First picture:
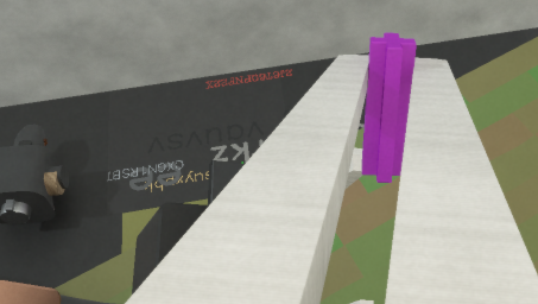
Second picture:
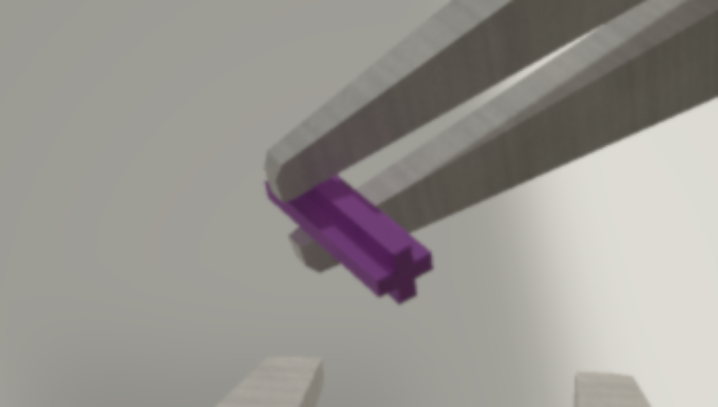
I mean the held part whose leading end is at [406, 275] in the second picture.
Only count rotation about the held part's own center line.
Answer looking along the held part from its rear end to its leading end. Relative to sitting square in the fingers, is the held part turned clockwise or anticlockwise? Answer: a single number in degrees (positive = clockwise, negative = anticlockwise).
-9
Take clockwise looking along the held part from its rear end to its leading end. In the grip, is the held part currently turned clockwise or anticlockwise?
Anticlockwise
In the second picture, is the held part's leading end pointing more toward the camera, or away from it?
Toward
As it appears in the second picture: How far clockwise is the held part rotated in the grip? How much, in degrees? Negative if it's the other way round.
9
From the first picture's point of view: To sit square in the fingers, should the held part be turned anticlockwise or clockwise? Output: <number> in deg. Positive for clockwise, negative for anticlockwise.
9
